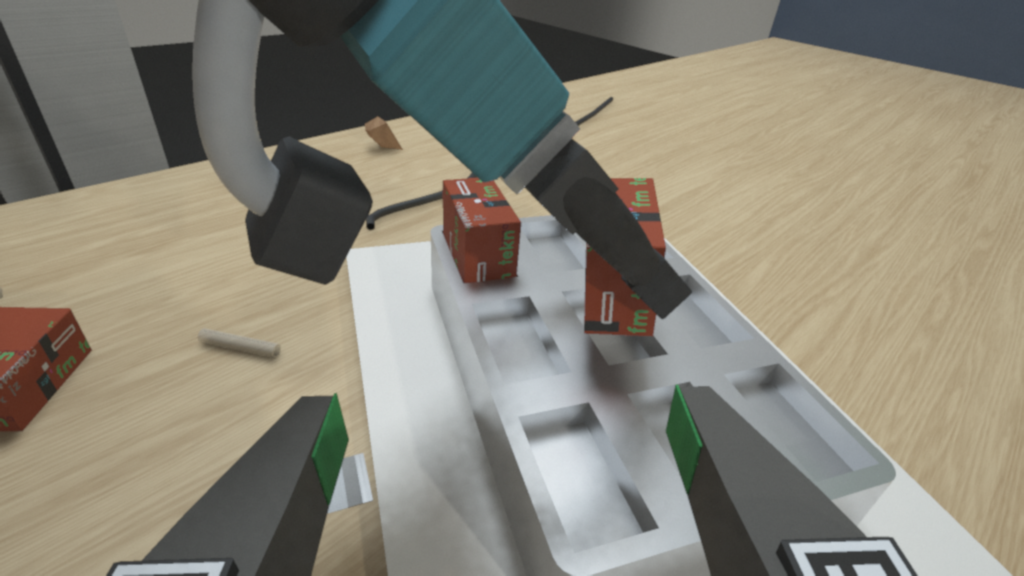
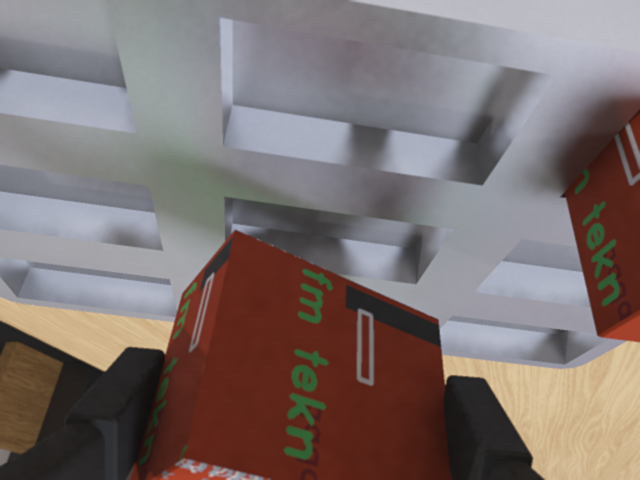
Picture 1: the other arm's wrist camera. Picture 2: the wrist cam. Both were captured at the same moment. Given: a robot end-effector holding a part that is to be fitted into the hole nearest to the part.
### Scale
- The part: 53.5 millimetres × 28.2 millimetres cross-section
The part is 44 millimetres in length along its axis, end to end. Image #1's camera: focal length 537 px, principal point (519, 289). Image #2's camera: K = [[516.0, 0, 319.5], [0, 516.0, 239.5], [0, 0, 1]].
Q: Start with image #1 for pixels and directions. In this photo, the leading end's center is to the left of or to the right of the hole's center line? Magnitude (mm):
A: left, 1 mm

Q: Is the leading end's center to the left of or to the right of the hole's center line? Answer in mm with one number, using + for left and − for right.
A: +1

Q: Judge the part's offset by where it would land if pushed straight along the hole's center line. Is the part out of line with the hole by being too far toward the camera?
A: Yes

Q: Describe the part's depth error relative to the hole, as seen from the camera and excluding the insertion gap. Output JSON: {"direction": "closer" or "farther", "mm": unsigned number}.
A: {"direction": "closer", "mm": 5}

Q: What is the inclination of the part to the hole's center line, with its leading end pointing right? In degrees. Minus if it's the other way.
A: +6

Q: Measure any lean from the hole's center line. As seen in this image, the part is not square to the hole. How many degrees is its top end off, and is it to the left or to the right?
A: 6 degrees, to the left

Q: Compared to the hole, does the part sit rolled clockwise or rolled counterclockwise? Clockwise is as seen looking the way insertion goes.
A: clockwise

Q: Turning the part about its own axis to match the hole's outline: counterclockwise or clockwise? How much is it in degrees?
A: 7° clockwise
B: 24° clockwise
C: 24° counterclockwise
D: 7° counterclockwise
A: C

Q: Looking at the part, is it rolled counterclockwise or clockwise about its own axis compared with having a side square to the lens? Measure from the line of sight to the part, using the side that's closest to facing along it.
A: counterclockwise

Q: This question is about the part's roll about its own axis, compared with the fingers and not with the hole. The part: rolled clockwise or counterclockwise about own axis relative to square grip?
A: clockwise

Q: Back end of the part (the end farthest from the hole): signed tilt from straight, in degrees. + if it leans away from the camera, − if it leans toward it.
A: -5°
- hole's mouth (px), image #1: (611, 321)
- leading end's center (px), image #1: (616, 294)
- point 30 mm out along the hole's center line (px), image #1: (623, 268)
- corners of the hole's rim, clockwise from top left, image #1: (561, 291), (613, 284), (668, 354), (608, 365)
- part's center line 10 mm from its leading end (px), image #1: (617, 277)
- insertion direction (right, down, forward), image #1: [-0.08, 0.81, 0.58]
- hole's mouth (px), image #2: (330, 245)
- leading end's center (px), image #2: (311, 304)
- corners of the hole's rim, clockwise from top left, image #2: (224, 196), (453, 229), (416, 284), (225, 259)
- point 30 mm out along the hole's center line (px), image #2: (323, 356)
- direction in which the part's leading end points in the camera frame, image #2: [0.06, -0.76, 0.64]
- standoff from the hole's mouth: 19 mm
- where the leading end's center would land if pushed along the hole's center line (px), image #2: (317, 236)
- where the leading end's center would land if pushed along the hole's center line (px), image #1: (608, 327)
